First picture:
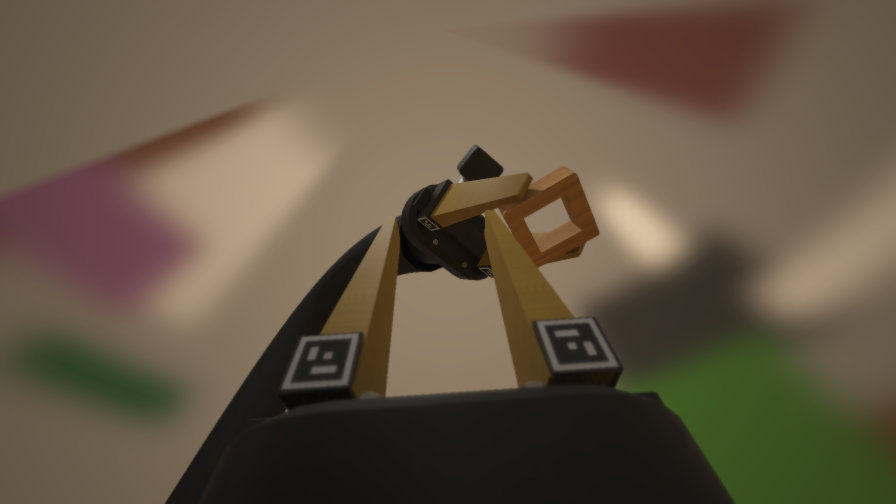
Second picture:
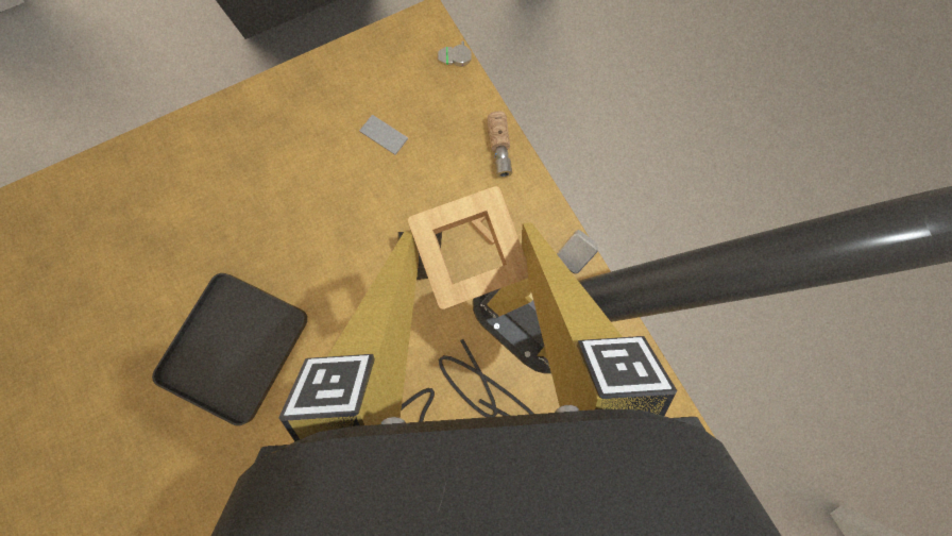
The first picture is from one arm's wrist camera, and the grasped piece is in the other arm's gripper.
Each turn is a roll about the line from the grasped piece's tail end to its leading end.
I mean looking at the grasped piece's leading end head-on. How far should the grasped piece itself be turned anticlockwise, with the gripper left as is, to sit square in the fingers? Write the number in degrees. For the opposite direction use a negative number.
16.5
